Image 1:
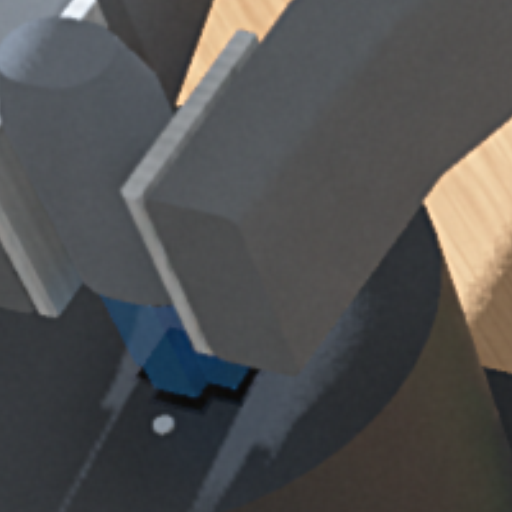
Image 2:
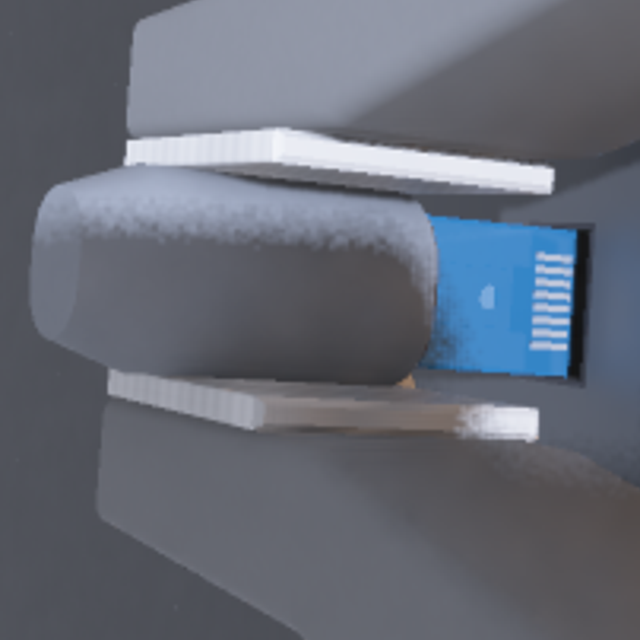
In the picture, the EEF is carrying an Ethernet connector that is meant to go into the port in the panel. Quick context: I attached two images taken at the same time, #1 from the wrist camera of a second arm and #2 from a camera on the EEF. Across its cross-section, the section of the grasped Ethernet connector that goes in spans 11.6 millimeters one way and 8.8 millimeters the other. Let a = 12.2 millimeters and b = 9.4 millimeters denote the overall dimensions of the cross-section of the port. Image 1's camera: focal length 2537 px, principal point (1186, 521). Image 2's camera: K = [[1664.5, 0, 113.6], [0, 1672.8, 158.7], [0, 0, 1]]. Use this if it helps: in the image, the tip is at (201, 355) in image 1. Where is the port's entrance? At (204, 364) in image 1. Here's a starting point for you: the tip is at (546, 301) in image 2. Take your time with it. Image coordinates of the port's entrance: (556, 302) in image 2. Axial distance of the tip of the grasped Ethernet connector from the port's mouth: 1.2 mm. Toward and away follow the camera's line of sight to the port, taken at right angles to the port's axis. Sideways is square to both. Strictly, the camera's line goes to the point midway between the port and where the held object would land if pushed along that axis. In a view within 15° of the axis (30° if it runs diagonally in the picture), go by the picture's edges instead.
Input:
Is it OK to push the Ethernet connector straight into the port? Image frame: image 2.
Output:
Yes. It's lined up and straight, so push it straight in.

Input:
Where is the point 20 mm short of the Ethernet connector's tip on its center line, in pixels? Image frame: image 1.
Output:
(140, 227)

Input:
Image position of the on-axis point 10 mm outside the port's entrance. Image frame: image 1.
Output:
(174, 302)

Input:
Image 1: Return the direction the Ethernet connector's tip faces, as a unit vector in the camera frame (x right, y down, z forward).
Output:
[-0.01, 0.58, 0.81]

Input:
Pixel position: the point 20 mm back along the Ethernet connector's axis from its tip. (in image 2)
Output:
(339, 284)

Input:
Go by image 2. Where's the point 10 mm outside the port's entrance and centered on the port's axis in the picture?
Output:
(456, 294)

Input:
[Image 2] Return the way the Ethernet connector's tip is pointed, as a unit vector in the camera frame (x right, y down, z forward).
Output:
[0.90, 0.10, 0.41]

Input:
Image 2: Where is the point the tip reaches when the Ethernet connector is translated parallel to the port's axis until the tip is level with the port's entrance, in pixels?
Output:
(558, 302)

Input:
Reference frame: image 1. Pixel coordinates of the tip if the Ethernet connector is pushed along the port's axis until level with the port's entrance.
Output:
(205, 362)
